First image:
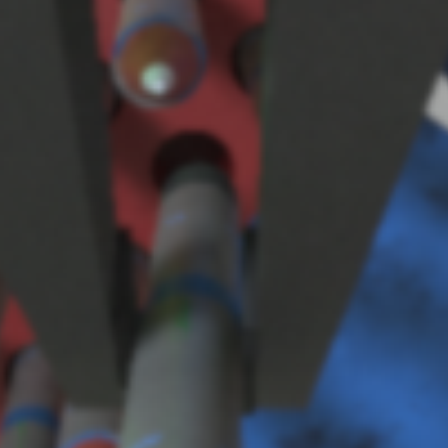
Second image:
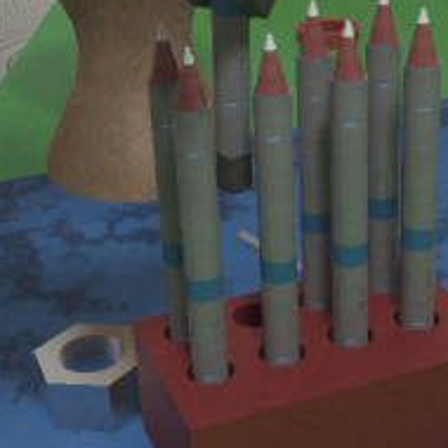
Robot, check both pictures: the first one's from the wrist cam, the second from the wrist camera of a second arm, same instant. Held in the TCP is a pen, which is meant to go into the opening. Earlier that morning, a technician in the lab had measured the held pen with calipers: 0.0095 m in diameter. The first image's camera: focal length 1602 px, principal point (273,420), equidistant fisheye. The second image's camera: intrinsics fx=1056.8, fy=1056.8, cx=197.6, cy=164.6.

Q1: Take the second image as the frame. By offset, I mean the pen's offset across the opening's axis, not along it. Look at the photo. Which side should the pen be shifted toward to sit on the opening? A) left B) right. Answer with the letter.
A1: B
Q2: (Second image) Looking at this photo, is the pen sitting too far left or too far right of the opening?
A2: It's sitting too far left.
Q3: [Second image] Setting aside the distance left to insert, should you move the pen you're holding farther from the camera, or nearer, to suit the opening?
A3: Farther
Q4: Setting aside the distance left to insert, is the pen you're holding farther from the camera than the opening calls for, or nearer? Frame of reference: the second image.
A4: Nearer
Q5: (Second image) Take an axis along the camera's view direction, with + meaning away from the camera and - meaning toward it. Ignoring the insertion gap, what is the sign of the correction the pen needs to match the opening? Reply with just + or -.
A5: +
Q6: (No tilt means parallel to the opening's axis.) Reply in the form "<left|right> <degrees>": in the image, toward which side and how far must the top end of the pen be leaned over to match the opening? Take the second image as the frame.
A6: left 1.9
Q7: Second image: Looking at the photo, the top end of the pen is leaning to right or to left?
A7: right
